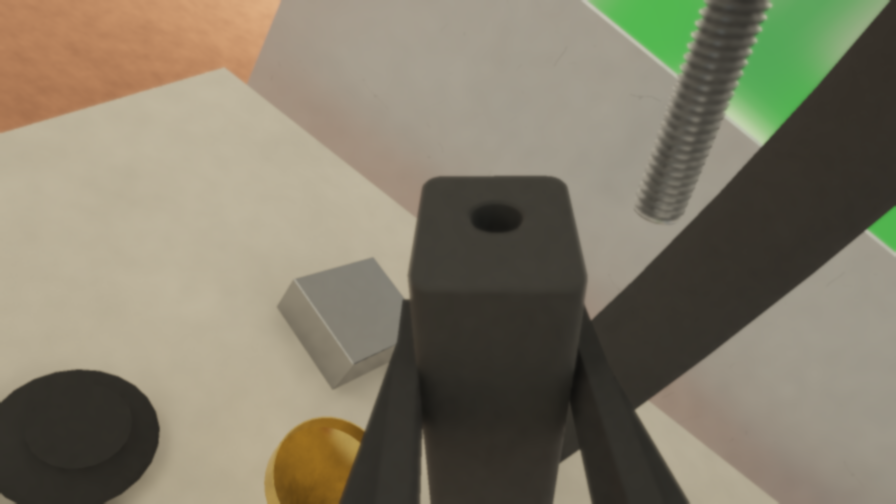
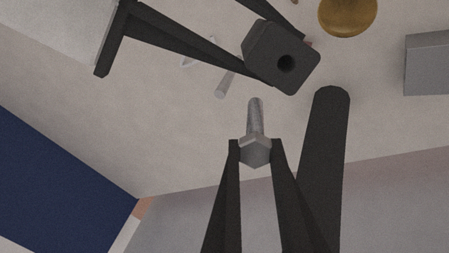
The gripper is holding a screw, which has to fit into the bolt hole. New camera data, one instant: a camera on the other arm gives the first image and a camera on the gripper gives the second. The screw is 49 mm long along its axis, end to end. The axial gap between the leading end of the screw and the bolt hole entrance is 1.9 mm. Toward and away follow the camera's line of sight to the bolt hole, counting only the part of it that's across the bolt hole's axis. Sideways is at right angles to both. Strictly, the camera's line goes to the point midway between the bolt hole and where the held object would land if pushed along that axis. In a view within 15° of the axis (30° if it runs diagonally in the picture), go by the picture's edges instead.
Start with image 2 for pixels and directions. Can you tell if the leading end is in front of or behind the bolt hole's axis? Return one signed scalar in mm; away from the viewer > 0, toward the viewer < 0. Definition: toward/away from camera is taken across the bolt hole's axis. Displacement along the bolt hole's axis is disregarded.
10.5
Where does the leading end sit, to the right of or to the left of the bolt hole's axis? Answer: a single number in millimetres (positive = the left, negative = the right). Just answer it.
23.1
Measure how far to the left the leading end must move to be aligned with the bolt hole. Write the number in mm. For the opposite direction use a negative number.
-23.1
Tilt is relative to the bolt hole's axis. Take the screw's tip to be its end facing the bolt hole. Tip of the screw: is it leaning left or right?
Right.
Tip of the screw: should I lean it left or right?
Left.
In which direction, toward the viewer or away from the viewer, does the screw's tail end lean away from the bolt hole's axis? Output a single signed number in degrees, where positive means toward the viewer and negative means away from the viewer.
-2.9
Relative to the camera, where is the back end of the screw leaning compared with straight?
Away from the camera
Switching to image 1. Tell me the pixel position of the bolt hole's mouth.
(496, 215)
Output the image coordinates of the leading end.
(656, 211)
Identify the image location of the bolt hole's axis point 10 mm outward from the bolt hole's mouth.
(497, 162)
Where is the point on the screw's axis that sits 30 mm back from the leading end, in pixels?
(732, 15)
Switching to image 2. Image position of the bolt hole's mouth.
(286, 63)
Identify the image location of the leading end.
(255, 103)
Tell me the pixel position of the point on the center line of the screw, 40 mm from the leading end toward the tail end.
(254, 142)
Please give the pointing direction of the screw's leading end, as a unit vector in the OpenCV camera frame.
[0.09, -0.47, 0.88]
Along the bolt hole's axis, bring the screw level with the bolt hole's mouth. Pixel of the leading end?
(255, 102)
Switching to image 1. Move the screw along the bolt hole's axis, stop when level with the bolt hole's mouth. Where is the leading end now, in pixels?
(654, 221)
